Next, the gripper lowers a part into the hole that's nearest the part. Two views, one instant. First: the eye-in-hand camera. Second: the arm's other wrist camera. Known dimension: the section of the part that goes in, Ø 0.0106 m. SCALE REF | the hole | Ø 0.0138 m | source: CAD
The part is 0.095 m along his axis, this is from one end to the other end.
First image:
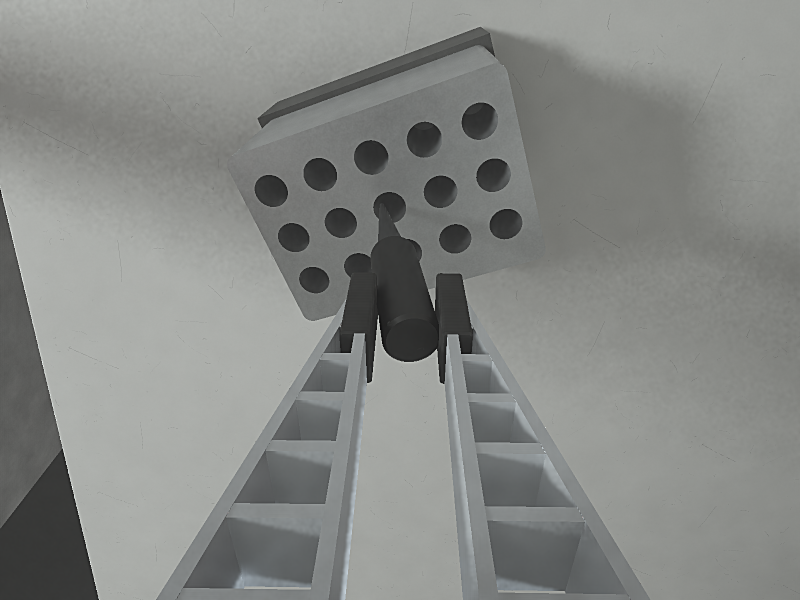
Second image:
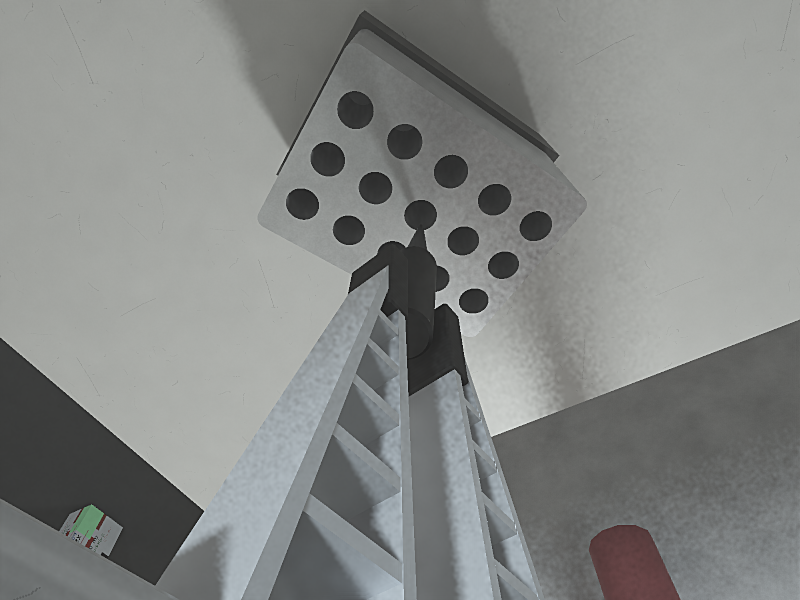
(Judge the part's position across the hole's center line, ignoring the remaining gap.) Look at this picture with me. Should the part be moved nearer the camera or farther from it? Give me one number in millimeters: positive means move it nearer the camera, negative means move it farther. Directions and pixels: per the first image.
-2 mm
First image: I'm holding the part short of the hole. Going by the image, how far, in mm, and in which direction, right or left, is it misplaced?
3 mm, left
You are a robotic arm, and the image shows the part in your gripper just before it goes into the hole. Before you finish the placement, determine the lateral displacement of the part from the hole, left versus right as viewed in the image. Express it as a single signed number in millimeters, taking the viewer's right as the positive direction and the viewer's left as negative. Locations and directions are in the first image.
-3 mm
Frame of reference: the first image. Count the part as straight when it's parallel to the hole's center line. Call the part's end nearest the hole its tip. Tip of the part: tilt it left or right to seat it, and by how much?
Right by 8°
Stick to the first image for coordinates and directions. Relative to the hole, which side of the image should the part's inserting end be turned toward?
Right
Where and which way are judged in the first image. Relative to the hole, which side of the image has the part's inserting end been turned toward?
Left
